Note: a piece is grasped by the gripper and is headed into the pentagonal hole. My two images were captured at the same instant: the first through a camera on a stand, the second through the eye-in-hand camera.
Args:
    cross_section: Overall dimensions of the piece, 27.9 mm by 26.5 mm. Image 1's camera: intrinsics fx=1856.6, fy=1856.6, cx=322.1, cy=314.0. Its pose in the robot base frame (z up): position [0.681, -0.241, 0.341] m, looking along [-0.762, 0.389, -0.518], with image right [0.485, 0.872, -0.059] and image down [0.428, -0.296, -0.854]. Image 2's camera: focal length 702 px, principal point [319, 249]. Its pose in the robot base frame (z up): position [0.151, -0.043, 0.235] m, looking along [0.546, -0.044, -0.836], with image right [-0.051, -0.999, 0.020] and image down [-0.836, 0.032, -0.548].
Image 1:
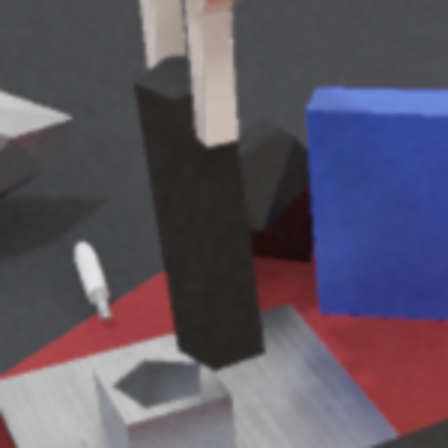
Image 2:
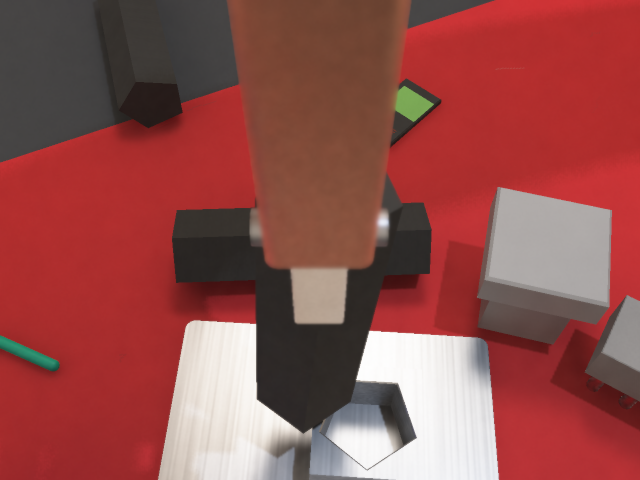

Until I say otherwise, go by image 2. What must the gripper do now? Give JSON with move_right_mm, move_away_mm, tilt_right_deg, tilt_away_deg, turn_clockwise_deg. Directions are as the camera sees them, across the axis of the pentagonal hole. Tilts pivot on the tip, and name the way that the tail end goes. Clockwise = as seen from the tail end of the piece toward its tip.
{"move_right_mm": 20.4, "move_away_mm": -4.0, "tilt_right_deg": -3, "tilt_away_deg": -2, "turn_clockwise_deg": 3}
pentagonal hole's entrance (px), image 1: [161, 381]
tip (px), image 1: [224, 344]
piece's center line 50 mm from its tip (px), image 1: [204, 205]
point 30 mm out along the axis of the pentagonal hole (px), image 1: [150, 298]
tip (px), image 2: [303, 386]
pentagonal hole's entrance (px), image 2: [368, 419]
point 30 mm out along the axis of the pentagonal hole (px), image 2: [376, 381]
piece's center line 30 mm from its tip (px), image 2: [309, 339]
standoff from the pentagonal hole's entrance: 10.5 mm
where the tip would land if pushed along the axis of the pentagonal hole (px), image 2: [303, 399]
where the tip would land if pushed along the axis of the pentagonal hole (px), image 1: [227, 372]
